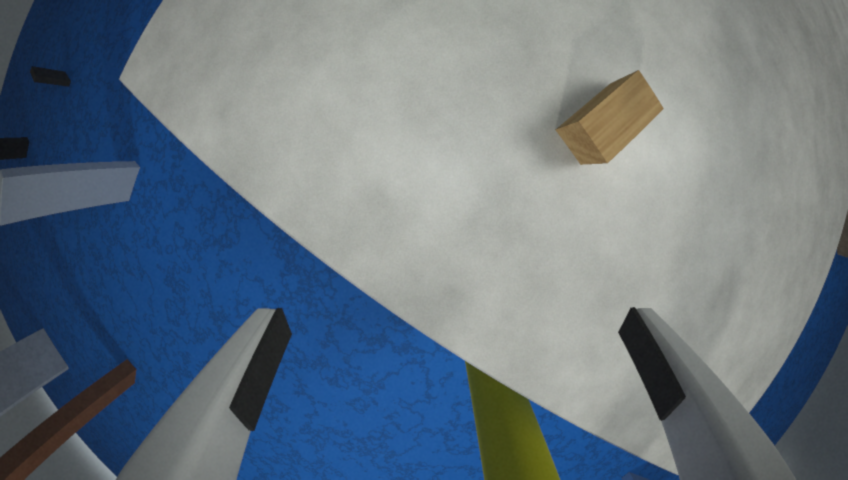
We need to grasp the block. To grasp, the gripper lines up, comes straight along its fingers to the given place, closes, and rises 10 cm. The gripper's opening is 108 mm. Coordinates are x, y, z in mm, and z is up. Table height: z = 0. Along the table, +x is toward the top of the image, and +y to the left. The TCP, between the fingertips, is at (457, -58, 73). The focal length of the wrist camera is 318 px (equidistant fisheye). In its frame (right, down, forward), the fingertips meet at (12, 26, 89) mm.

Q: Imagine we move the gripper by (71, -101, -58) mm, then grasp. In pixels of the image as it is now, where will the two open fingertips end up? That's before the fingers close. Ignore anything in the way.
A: (554, 120) and (708, 148)

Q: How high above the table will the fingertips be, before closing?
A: 16 mm

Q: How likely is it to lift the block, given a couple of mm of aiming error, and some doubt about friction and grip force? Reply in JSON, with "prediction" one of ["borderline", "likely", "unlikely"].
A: {"prediction": "likely"}
